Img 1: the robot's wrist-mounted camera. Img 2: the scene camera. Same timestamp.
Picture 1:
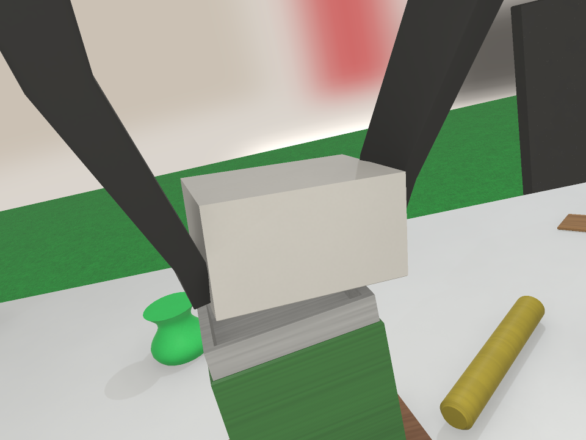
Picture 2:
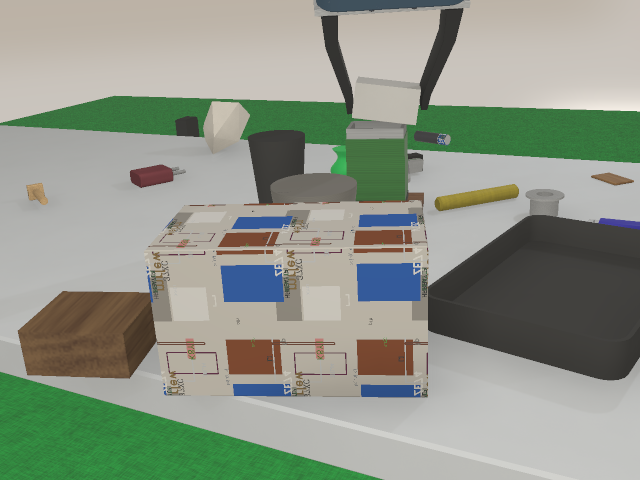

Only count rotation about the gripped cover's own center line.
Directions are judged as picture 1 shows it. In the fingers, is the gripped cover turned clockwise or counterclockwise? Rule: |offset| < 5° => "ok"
Clockwise
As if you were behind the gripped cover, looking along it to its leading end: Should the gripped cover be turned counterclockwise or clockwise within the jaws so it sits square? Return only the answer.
Counterclockwise
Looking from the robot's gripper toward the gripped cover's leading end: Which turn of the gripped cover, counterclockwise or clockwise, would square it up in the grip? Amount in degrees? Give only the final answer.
8° counterclockwise
